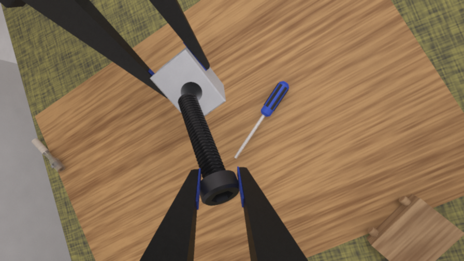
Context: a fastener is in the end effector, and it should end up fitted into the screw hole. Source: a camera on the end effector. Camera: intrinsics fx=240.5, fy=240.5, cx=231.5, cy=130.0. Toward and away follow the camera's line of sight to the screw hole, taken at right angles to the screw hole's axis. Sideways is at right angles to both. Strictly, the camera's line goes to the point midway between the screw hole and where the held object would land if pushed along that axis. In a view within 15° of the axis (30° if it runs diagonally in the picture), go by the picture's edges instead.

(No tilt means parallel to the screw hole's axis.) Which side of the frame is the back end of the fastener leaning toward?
Right
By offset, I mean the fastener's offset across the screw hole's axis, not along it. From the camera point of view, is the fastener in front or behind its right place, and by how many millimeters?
Behind, 3 mm
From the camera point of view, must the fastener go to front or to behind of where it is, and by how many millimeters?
To front, 3 mm
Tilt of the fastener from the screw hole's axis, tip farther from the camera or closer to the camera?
Closer
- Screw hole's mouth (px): [191, 92]
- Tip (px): [187, 100]
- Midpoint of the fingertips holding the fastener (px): [219, 171]
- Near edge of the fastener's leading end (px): [191, 92]
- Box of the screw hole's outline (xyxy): [180, 81, 202, 102]
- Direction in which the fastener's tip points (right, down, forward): [-0.35, -0.75, 0.56]
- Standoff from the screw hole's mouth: 9 mm
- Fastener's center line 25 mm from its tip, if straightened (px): [182, 115]
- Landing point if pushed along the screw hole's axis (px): [188, 95]
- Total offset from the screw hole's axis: 3 mm
